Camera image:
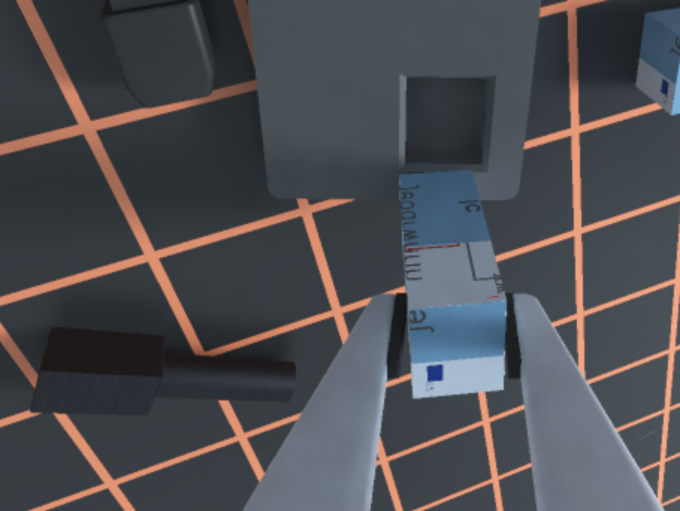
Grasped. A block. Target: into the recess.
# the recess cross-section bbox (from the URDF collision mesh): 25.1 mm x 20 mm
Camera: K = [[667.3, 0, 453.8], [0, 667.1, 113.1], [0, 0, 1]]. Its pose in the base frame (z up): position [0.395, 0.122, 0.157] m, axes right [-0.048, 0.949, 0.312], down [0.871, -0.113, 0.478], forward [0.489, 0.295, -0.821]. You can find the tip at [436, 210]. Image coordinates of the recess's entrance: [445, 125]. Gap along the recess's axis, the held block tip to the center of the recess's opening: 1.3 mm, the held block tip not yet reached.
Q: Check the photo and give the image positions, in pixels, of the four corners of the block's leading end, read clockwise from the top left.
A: [398, 174], [472, 169], [471, 244], [402, 250]
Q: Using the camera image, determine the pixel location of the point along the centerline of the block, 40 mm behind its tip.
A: [453, 318]
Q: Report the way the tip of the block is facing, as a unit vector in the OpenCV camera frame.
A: [-0.11, -0.44, 0.89]
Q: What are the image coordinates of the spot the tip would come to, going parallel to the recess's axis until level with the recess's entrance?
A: [436, 207]
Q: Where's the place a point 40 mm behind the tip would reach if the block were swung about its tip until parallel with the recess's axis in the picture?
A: [442, 326]
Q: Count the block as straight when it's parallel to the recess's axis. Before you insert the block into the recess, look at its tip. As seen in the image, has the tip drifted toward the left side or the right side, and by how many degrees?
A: The left side, 3 degrees
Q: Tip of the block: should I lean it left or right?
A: Right.
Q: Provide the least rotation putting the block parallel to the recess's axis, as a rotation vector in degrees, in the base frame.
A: [3, 3, 1]
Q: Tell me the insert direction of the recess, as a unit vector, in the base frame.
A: [0.00, 0.26, -0.97]
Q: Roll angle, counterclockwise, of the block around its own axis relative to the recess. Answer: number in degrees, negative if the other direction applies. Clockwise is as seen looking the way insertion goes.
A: 3
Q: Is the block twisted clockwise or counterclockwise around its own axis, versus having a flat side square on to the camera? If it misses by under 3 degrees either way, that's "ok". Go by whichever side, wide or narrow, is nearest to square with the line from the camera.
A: clockwise
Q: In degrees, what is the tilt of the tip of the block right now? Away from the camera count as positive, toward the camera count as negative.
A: +3°
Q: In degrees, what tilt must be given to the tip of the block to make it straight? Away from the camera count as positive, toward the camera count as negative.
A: -3°
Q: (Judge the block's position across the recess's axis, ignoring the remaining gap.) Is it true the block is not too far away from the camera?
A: No
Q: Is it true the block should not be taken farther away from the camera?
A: Yes
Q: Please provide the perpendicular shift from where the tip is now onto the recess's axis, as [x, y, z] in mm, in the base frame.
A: [-25.6, 1.4, 0.4]
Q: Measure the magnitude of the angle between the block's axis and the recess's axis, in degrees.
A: 5 degrees
